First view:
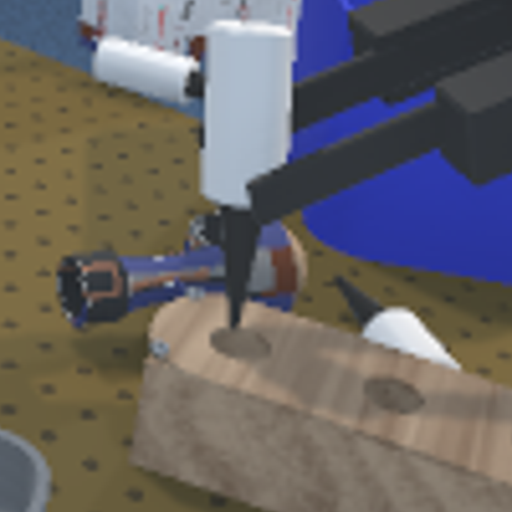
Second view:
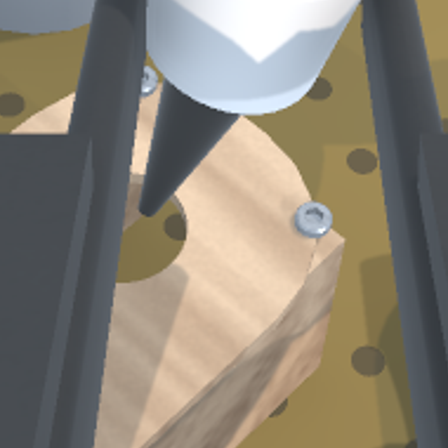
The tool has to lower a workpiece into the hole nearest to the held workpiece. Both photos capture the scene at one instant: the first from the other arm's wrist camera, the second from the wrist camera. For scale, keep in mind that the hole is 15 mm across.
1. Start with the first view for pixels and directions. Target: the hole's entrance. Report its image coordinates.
(240, 343)
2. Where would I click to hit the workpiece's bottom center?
(233, 328)
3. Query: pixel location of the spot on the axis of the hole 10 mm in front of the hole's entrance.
(248, 307)
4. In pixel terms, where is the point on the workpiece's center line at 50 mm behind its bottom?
(247, 117)
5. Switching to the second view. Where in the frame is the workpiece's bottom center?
(147, 208)
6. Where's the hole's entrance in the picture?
(121, 226)
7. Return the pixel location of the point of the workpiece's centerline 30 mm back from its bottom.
(225, 50)
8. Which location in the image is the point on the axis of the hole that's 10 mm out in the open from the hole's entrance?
(123, 175)
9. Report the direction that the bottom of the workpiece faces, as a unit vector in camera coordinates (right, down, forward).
[-0.30, 0.63, 0.71]
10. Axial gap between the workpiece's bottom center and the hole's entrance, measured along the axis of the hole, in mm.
2 mm
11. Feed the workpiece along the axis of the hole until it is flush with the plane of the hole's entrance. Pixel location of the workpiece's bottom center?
(147, 220)
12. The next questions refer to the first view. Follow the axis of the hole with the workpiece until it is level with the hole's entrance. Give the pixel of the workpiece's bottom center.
(231, 337)
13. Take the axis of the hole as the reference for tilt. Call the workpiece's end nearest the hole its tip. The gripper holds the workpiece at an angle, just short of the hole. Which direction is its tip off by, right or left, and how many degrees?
Right, 7 degrees
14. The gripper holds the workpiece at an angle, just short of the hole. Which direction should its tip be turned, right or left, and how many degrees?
Left, 7 degrees
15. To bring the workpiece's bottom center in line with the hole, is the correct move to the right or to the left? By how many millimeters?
right, 2 mm
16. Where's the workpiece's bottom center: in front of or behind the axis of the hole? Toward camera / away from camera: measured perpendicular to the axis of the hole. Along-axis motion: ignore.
behind
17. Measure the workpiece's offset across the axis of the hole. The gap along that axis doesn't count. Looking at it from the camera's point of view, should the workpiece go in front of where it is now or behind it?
front
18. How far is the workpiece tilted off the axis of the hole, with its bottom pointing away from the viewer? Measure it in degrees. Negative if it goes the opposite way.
-12
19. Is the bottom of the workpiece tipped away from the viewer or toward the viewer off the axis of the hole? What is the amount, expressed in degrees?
toward, 12°
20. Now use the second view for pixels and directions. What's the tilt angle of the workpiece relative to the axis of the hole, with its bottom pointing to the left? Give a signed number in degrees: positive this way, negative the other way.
13
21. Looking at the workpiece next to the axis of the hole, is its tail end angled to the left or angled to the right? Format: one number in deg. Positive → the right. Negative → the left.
13
